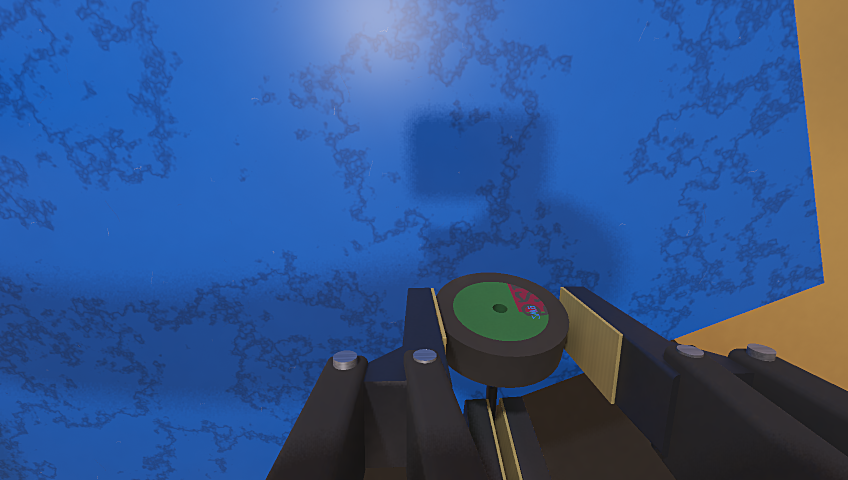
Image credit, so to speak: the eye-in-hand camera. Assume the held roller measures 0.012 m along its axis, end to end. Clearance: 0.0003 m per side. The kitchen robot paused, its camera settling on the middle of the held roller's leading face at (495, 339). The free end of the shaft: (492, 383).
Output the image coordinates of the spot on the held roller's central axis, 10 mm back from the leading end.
(499, 314)
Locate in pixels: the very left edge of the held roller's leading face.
(433, 329)
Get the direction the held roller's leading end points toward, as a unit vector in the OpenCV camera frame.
[-0.03, 0.88, 0.47]
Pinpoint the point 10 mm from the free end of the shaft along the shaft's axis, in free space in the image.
(493, 360)
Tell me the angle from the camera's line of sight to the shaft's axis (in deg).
48.7°
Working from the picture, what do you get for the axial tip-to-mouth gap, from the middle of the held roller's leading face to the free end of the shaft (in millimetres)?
20.3 mm
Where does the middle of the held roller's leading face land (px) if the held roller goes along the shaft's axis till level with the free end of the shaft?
(492, 388)
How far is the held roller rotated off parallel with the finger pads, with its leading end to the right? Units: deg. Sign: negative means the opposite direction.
0.2
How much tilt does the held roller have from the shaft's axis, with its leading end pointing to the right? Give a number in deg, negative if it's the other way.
-3.1
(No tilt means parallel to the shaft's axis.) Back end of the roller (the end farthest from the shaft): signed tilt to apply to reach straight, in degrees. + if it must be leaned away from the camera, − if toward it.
5.8°
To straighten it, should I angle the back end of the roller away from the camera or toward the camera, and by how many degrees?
Away from the camera, 5.8 degrees
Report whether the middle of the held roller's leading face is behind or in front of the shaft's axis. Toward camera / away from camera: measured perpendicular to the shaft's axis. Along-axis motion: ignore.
in front
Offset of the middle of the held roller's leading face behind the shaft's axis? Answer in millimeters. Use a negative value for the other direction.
-2.1
